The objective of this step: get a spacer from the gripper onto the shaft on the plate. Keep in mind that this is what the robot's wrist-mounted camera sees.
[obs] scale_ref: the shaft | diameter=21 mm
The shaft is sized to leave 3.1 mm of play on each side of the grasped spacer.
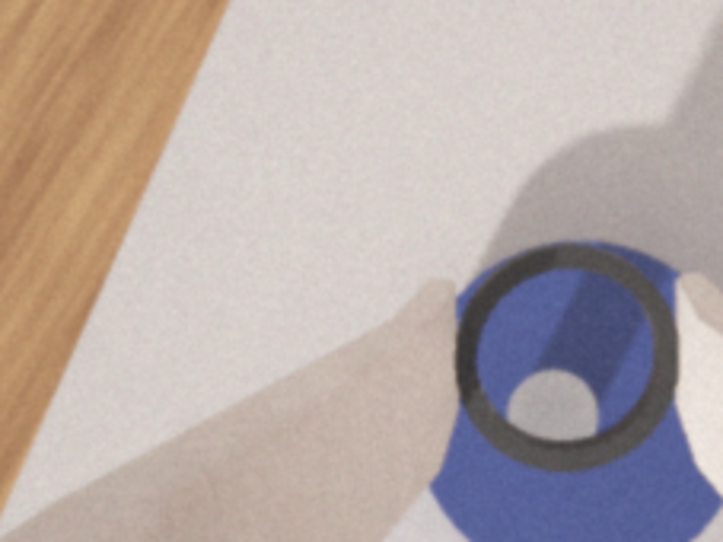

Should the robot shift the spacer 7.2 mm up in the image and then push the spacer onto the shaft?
Not yet. That move goes the wrong way. Tilt the spacer's tail end 4.3° left and 17.3° up in the image, pivoting on its lower end. Shift the spacer 7.2 mm down in the image. Then guide it straight on.
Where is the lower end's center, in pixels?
(565, 352)
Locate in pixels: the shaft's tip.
(552, 415)
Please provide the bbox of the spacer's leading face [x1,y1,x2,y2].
[455, 243, 674, 459]
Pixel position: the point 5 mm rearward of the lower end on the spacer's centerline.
(569, 360)
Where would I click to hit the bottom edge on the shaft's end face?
(552, 461)
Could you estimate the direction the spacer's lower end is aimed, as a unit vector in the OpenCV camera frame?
[-0.12, -0.08, 0.99]
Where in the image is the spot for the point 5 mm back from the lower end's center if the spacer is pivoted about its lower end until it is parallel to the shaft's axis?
(566, 349)
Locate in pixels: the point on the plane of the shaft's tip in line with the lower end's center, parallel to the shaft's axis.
(556, 384)
